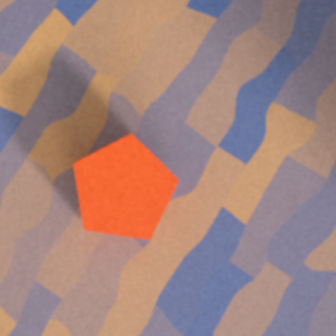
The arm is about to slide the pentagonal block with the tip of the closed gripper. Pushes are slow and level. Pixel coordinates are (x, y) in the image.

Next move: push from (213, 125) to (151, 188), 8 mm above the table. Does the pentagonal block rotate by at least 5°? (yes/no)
yes
